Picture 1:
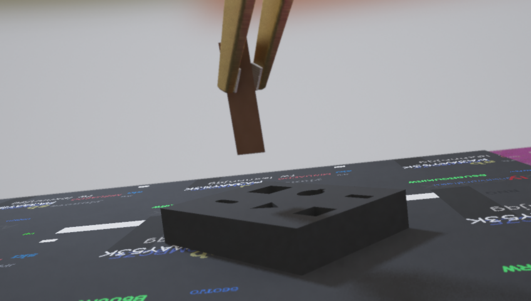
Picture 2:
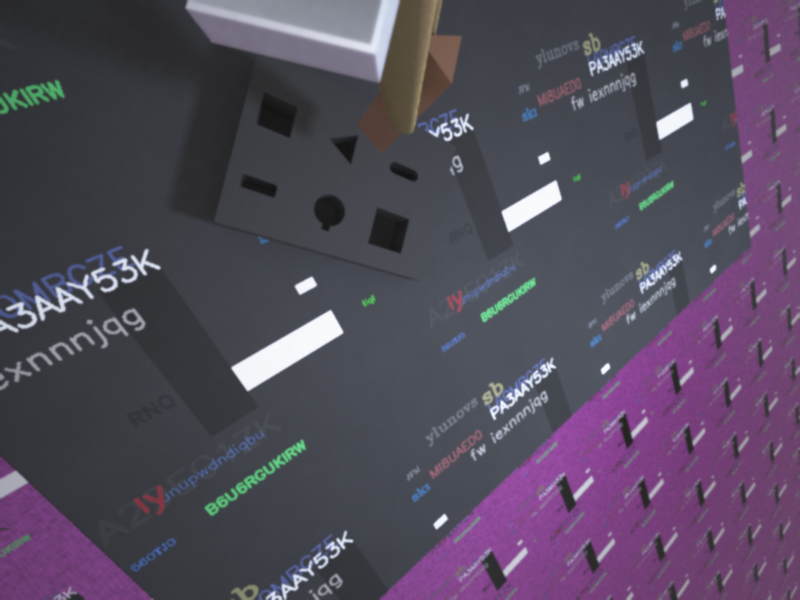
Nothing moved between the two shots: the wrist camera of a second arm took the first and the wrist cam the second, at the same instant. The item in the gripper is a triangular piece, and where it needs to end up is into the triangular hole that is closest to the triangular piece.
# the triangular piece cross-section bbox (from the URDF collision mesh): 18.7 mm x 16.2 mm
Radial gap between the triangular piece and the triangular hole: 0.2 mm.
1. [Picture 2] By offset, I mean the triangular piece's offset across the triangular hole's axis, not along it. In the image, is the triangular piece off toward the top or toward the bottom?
Bottom
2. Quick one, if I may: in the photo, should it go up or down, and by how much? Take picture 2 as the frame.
Up, 2.2 mm
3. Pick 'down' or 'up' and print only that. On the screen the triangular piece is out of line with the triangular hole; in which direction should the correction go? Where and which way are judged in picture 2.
up
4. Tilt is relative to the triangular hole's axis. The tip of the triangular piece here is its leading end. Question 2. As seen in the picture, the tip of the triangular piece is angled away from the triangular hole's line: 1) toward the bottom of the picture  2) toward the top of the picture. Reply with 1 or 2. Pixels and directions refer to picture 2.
1
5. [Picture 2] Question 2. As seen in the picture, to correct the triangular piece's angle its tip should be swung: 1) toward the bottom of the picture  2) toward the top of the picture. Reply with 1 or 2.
2
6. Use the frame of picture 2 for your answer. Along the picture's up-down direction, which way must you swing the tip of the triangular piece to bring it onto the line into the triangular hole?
Upward
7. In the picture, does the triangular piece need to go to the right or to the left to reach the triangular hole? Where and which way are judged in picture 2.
It needs to go to the left.
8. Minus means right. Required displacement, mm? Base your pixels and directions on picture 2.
6.5 mm
